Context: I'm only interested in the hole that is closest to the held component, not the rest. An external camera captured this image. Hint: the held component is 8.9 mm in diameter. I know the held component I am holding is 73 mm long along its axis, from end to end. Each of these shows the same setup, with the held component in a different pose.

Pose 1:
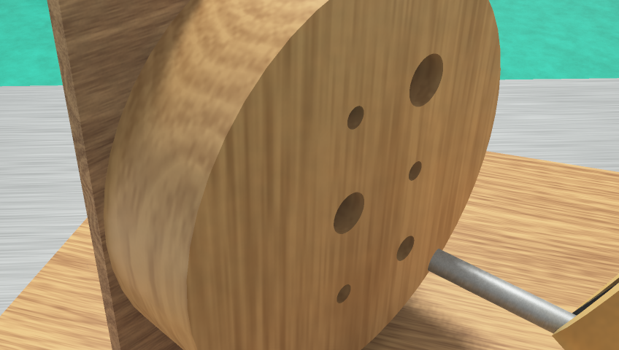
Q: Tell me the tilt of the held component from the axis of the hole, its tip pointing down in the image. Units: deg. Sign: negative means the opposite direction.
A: 3
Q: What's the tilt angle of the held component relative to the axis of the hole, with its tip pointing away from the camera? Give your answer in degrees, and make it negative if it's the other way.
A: -10
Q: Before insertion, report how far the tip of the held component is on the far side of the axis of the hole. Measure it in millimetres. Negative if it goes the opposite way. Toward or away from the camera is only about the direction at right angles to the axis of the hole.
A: -1.3
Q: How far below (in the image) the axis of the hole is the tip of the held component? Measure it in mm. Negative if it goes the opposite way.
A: -1.5

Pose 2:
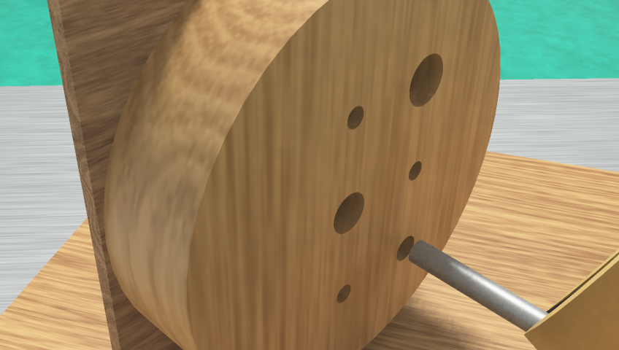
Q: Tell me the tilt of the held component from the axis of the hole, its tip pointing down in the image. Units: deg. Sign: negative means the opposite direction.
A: -1
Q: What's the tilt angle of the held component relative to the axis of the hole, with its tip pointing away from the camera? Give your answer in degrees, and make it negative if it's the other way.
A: 0
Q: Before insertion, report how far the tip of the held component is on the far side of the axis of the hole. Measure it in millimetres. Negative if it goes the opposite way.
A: -6.3
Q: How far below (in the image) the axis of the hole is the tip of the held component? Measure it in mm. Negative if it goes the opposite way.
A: -1.2

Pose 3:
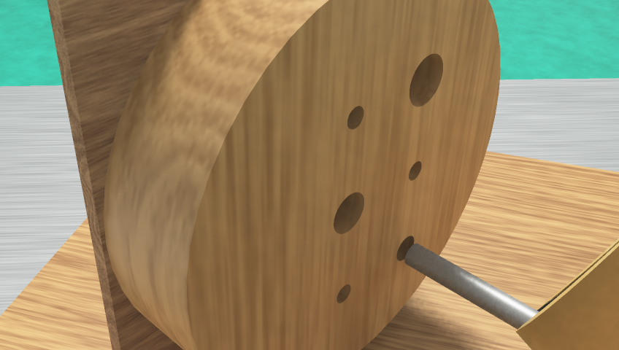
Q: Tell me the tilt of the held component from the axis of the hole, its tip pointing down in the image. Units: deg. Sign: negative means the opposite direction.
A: 0
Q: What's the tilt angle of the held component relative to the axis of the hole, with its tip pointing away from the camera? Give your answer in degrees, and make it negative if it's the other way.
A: 0
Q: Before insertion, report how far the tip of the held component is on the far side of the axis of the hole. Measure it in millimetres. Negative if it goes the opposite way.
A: 3.6
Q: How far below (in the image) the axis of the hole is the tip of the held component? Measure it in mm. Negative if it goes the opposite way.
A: 0.6

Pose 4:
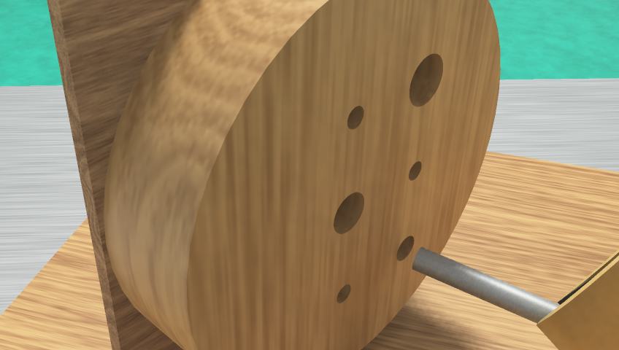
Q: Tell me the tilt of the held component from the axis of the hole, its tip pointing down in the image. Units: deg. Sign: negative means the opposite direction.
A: 7
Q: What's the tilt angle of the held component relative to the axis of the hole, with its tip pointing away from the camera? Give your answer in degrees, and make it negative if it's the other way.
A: -13
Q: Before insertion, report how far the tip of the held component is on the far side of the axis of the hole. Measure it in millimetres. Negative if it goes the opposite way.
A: -2.3
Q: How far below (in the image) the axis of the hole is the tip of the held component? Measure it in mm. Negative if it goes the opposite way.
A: 1.0

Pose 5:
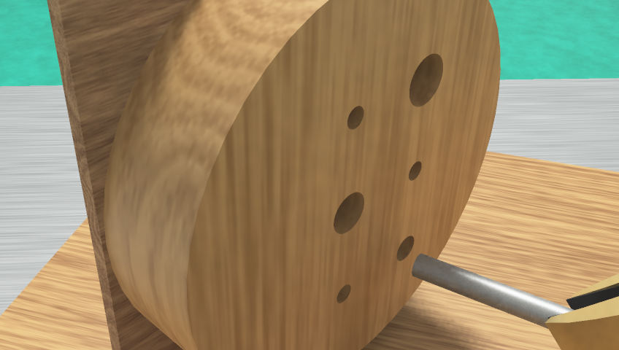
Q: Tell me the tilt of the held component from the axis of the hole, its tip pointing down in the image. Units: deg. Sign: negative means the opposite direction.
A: 9
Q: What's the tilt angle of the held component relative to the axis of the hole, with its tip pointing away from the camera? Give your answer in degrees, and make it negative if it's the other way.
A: -5
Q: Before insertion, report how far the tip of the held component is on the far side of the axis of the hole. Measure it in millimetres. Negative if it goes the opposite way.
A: -1.7
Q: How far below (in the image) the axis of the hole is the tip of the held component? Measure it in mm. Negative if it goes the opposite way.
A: 3.1

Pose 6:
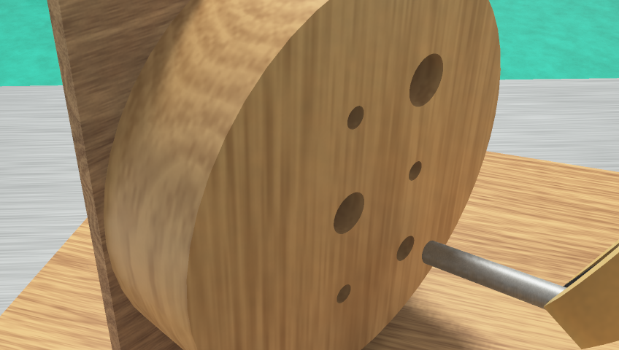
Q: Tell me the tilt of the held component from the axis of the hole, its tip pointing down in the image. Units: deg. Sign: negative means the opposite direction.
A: 8
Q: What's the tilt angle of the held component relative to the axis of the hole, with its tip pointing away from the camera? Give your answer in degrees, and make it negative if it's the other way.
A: 9
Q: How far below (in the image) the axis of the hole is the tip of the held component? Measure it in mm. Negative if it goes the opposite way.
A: -3.1

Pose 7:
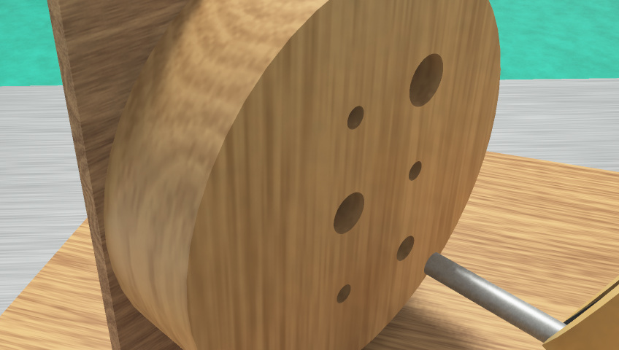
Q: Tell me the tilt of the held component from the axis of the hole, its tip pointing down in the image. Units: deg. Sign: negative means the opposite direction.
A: 0
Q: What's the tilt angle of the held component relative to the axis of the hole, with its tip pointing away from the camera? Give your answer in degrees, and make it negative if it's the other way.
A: 0
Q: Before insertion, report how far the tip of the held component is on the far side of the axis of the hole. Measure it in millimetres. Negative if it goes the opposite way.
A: 0.0
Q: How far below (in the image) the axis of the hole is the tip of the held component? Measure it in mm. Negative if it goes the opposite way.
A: 0.0

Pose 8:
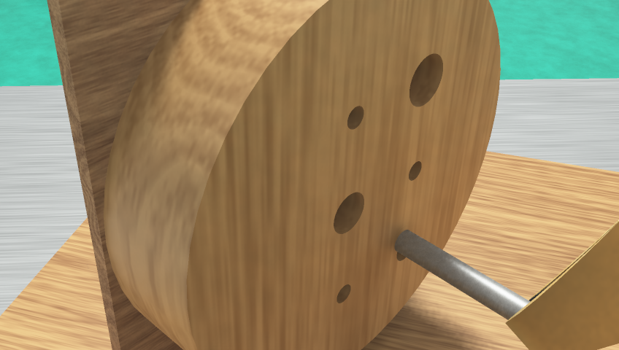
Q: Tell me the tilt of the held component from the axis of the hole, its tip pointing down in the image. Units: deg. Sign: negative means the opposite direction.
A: -1
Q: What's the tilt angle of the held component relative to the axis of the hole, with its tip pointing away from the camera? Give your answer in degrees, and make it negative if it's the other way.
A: 2
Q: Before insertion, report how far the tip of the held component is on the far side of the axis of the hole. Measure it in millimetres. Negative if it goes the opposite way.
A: -8.2
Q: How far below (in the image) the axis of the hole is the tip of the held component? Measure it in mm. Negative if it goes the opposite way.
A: -2.0
